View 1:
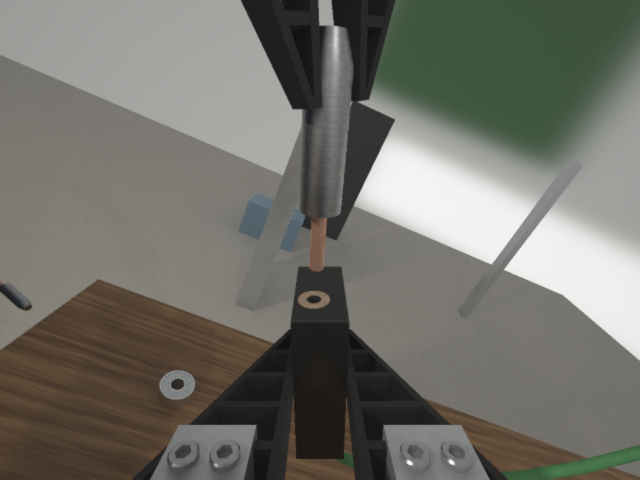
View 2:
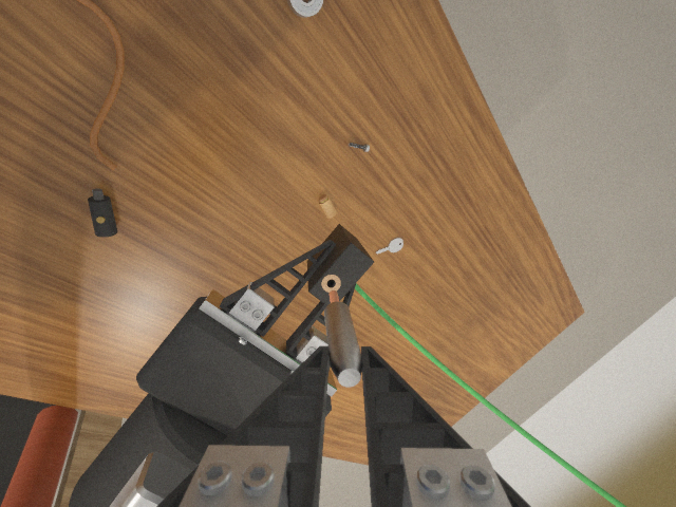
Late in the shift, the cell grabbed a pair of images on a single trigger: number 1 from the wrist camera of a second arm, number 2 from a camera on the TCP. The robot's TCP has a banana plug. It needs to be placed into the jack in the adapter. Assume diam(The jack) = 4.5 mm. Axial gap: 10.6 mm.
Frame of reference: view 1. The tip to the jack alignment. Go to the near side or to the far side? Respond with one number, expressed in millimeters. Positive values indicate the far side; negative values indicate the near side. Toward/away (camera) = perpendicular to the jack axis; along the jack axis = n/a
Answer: 0.8
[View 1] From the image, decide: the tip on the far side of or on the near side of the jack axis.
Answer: near side
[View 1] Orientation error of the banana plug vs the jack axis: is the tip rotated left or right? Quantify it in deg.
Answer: left, 3°
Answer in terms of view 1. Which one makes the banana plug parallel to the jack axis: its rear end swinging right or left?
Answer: left
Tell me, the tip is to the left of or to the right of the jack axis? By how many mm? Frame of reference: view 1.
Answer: right, 0.7 mm
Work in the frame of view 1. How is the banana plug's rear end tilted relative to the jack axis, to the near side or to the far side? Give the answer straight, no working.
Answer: near side
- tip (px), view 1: [316, 269]
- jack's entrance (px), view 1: [313, 299]
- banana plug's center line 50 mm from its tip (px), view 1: [328, 71]
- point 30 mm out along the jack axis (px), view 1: [313, 202]
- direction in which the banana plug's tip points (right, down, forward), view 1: [-0.06, 0.90, 0.44]
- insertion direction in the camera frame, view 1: [0.00, 0.93, 0.37]
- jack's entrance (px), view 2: [331, 283]
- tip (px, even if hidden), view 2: [333, 293]
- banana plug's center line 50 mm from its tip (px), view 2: [346, 361]
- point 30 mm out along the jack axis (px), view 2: [337, 308]
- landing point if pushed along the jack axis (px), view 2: [331, 285]
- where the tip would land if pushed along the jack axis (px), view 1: [316, 300]
